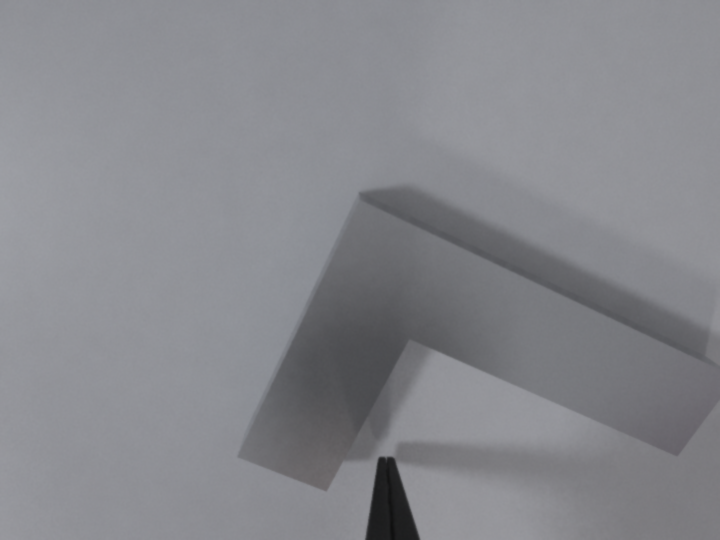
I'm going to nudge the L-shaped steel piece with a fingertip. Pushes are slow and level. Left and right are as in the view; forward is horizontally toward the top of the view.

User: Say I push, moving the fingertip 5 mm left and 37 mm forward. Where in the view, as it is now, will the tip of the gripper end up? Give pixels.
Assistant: (368, 343)

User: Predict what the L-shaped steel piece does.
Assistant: It slides, and turns clockwise by about 15° (seen from above).

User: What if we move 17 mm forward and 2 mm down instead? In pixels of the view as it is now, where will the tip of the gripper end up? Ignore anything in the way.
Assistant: (386, 405)

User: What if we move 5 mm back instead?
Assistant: (385, 479)
